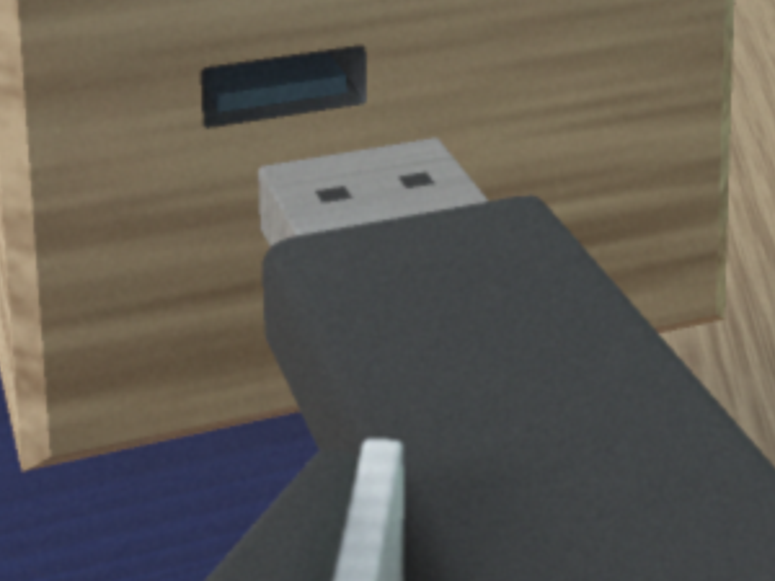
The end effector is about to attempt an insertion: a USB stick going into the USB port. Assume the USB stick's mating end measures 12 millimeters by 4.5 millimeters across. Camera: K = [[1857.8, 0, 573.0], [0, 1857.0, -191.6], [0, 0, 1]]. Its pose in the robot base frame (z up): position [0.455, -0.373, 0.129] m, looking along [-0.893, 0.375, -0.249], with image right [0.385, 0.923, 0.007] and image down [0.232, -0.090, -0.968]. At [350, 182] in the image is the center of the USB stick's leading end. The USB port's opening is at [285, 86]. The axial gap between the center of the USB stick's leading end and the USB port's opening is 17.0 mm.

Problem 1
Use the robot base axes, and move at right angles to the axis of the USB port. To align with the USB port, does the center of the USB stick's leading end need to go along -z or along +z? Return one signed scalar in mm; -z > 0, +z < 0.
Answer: 0.0
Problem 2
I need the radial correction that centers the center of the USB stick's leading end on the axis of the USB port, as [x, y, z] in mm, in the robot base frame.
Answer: [0.0, 0.0, 0.0]
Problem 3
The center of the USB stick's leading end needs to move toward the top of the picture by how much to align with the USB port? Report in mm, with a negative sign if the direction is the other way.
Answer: 0.0
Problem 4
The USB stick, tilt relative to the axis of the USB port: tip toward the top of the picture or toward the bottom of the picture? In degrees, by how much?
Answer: 0°
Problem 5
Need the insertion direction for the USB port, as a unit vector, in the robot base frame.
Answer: [-1.00, 0.00, 0.00]
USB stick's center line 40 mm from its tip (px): [594, 548]
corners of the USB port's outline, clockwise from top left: [200, 67], [366, 44], [367, 103], [202, 129]
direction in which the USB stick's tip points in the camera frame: [-0.38, -0.23, 0.89]
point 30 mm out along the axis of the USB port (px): [412, 274]
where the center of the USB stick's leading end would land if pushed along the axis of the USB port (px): [285, 86]
